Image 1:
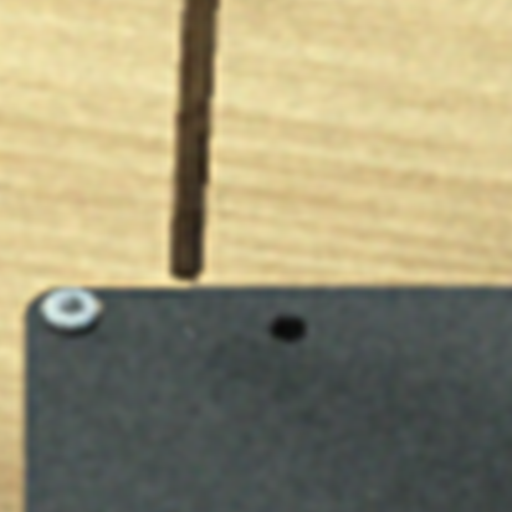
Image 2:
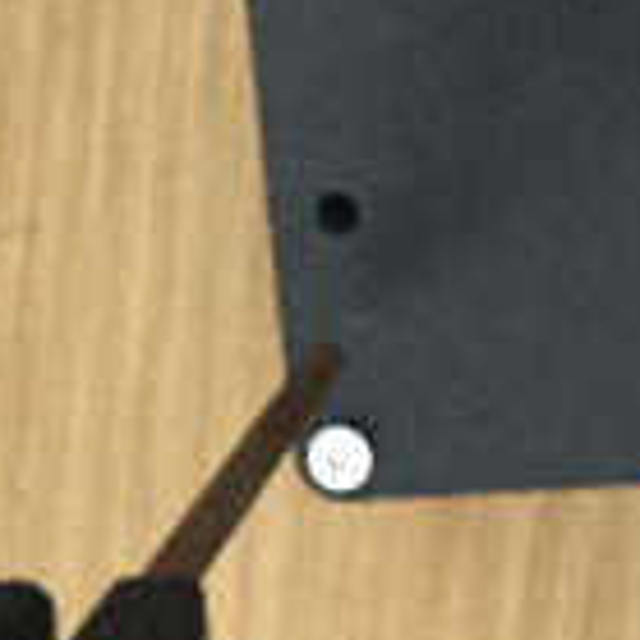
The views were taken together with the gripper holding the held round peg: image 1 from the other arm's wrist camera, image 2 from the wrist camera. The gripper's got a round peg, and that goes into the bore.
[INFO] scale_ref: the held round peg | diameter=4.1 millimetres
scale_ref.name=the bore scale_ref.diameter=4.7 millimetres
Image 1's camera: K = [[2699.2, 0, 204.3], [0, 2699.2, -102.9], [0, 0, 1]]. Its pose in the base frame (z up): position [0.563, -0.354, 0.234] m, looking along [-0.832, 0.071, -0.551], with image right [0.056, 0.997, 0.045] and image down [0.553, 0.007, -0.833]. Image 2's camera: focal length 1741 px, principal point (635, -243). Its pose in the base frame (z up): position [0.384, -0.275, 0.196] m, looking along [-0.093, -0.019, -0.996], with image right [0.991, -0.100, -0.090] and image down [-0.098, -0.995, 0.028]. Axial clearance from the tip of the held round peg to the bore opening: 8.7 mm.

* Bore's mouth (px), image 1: (288, 328)
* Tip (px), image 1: (185, 270)
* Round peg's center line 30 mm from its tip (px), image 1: (197, 58)
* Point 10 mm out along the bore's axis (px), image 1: (293, 262)
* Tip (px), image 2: (325, 360)
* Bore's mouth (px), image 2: (337, 213)
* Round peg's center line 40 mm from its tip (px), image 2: (184, 558)
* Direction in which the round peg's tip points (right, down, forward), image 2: [0.09, -0.03, 1.00]
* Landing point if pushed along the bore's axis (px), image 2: (347, 329)
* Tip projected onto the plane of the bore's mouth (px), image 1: (182, 327)
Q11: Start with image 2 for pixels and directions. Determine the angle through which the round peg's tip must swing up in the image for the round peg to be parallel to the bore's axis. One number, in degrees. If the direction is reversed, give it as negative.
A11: 0.0
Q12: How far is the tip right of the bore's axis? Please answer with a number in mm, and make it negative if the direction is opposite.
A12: 1.0
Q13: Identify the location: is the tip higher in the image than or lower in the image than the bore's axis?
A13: Lower
